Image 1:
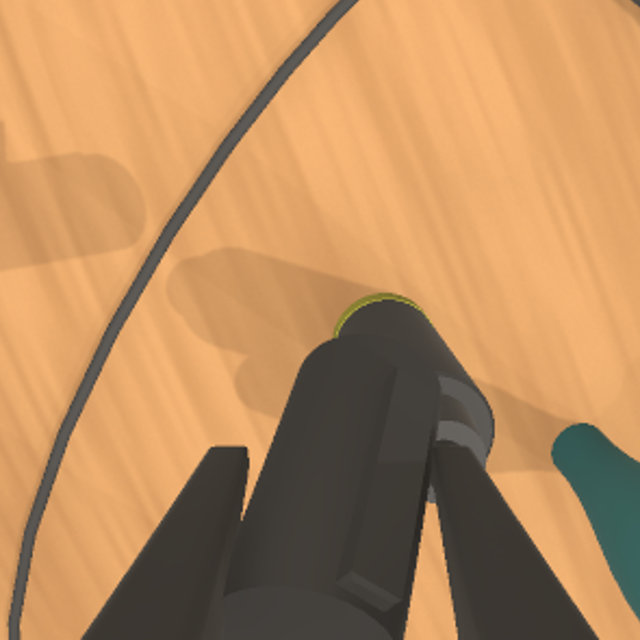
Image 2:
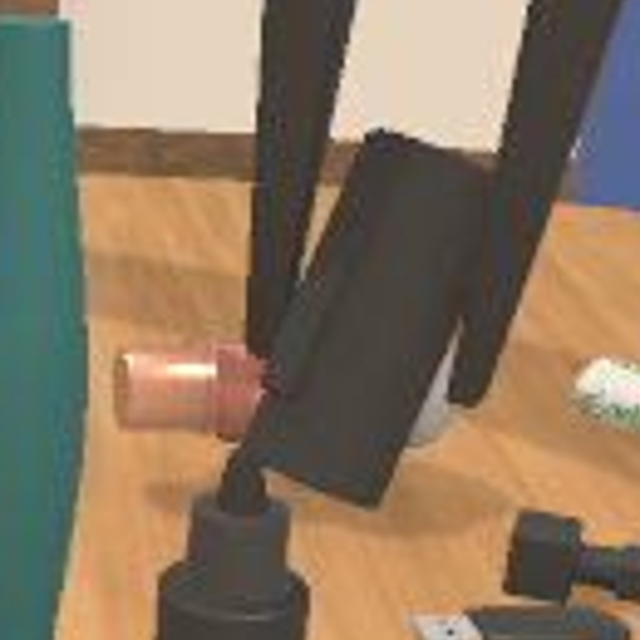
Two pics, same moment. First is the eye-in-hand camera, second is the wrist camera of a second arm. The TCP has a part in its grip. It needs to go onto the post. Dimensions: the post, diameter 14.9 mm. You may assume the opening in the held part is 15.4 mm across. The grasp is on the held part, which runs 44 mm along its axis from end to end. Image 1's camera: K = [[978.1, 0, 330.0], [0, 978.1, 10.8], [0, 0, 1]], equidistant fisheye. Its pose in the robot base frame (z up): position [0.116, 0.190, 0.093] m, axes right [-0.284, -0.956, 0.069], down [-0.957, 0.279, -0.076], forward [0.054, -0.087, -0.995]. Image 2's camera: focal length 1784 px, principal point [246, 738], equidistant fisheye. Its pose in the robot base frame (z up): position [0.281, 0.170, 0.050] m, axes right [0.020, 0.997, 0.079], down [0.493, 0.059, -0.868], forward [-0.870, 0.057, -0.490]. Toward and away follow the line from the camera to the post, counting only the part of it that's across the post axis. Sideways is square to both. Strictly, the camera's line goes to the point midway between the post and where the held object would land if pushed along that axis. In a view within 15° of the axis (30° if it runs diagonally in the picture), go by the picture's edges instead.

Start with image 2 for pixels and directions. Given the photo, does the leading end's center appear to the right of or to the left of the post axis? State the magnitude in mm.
right, 8 mm
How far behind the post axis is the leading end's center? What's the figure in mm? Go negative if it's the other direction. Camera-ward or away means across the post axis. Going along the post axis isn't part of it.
-17
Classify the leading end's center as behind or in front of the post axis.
in front
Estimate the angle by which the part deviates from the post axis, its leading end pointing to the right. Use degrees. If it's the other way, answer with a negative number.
-18.0
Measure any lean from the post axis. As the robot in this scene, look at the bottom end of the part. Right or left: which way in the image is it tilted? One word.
left
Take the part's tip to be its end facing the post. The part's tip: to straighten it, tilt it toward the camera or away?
Away, by 15.7°.
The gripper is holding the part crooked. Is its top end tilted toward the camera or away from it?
away
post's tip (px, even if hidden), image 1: [451, 482]
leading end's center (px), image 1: [369, 392]
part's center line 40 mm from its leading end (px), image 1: [306, 624]
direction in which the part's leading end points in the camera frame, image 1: [0.18, -0.25, 0.95]
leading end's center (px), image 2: [307, 479]
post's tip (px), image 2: [245, 453]
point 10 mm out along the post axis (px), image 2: [251, 383]
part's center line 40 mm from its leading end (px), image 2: [436, 186]
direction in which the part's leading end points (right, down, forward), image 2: [-0.39, 0.89, 0.23]
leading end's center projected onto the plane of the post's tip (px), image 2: [304, 507]
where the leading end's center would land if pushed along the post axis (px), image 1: [365, 384]
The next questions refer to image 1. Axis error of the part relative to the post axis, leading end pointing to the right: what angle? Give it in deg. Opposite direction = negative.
20.3
